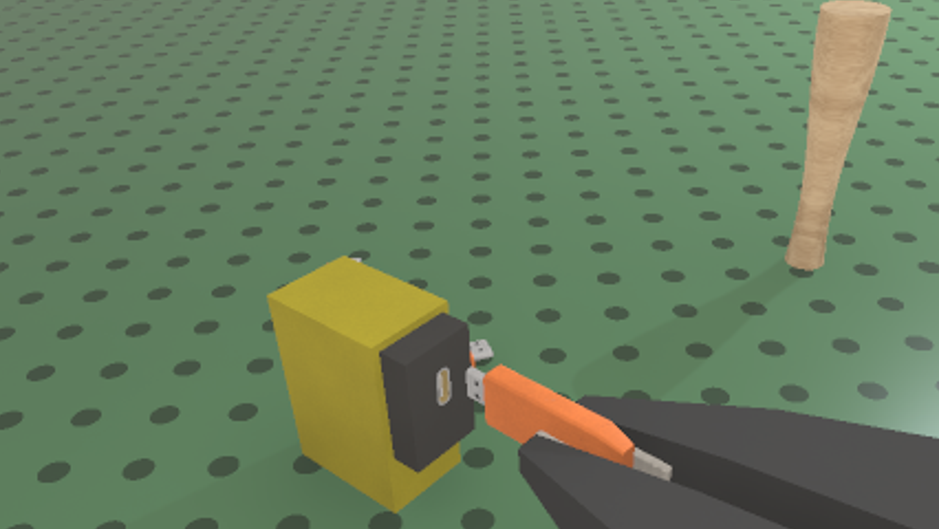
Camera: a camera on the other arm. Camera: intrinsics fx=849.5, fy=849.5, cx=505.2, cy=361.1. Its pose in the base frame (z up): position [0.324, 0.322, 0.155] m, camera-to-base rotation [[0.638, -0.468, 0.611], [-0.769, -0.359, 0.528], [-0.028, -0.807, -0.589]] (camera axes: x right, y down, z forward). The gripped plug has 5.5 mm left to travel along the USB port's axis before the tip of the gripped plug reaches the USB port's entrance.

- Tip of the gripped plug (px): [469, 381]
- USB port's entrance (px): [443, 386]
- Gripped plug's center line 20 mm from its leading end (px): [537, 418]
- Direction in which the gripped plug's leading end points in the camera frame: [-0.75, -0.38, 0.54]
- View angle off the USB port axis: 55 degrees
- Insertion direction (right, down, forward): [-0.77, -0.36, 0.53]
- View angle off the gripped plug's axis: 56 degrees
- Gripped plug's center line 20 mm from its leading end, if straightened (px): [539, 416]
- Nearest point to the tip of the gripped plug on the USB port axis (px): [461, 395]
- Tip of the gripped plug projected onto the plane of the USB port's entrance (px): [452, 372]

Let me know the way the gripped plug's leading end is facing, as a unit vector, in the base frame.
[0.03, 1.00, 0.01]

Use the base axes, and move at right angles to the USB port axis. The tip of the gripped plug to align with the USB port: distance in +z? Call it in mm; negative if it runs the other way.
-2.2

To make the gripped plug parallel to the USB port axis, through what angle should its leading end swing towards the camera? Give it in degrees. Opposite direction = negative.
1

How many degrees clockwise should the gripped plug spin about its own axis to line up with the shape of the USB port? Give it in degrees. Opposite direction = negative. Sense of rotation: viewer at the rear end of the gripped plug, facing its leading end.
1

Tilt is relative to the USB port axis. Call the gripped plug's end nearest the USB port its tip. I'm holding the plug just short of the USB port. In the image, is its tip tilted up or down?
Up

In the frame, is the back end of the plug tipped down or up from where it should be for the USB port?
down
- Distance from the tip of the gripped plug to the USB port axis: 3.8 mm
